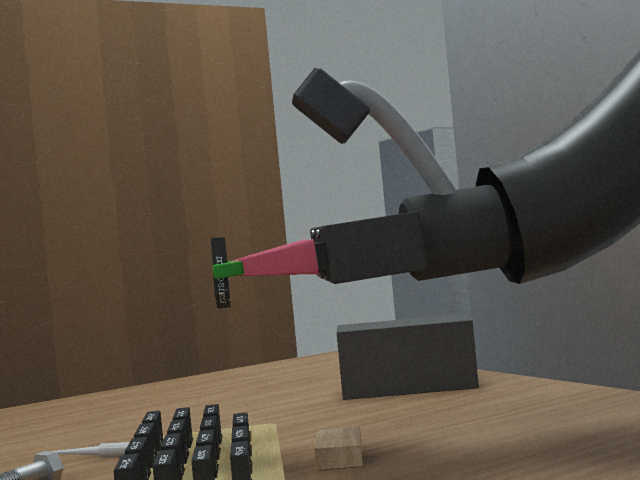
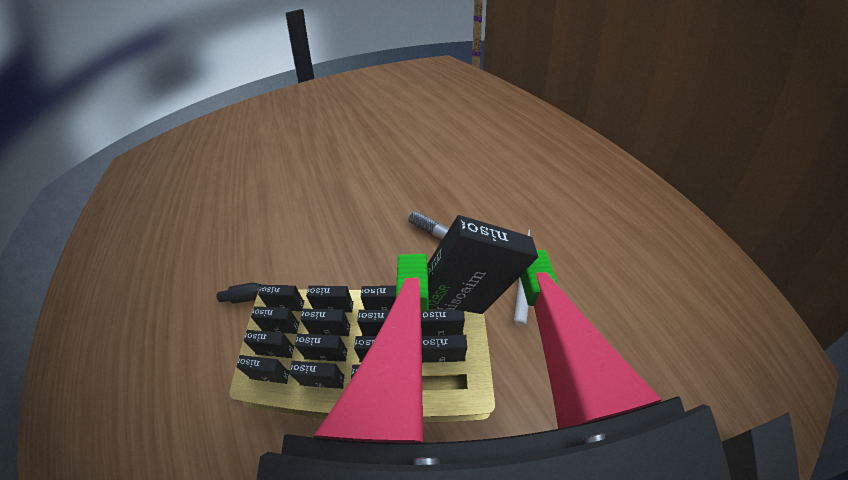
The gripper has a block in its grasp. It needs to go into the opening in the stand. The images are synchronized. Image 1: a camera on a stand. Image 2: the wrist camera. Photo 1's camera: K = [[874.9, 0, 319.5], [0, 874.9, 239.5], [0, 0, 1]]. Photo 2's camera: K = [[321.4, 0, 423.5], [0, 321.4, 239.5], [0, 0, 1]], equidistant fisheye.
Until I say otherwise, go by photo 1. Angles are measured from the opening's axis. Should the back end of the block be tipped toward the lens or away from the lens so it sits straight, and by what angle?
Toward the lens, 22°

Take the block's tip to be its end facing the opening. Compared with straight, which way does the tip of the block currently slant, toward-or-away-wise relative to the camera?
Toward the camera

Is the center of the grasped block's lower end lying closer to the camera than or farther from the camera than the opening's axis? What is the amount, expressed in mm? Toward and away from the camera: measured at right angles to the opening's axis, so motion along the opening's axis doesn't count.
0.0 mm

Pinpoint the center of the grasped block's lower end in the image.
(222, 301)

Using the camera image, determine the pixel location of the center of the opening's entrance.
(243, 436)

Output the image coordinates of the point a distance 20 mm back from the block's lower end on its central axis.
(220, 270)

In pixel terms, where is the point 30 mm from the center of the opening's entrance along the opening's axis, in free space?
(238, 387)

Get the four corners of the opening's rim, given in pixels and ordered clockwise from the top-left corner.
(235, 432), (251, 430), (251, 441), (235, 442)

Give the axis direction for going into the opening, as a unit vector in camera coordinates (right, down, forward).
[0.09, 1.00, 0.01]

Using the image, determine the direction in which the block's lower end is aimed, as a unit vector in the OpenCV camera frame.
[0.11, 0.92, -0.38]

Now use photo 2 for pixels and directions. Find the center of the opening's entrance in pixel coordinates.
(443, 382)

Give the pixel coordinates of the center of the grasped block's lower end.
(448, 299)

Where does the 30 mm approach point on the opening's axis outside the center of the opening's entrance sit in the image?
(445, 363)

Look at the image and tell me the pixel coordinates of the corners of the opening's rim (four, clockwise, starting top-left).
(418, 375), (466, 373), (467, 389), (418, 390)

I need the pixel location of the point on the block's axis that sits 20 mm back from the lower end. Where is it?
(474, 268)

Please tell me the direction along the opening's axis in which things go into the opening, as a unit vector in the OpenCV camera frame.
[0.02, 0.69, 0.72]

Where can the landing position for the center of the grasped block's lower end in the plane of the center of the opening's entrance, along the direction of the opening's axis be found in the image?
(442, 375)

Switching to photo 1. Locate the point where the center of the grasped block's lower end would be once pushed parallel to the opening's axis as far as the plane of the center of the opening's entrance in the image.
(235, 437)

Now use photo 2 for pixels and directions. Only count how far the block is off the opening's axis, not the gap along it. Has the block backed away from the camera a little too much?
Yes
